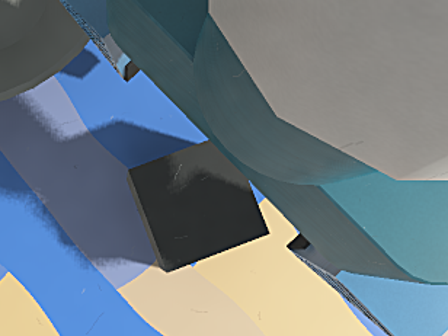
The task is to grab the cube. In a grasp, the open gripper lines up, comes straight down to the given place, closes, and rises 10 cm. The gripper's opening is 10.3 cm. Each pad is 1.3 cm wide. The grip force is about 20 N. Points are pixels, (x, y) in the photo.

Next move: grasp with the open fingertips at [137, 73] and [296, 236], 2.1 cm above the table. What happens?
It slips out as the fingers close.
